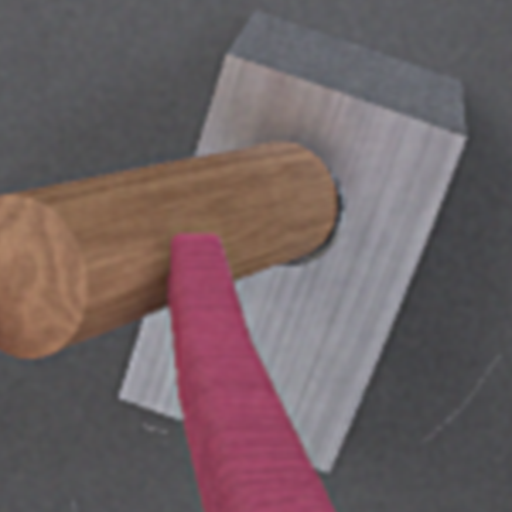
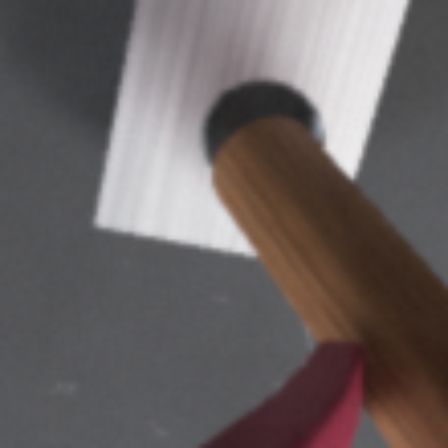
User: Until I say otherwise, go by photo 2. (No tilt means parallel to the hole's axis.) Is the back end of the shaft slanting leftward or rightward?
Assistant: It slants rightward.
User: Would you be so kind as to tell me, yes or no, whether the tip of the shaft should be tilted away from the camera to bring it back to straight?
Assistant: Yes
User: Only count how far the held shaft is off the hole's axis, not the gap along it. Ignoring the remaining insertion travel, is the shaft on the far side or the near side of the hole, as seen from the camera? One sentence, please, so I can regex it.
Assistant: It is on the far side.
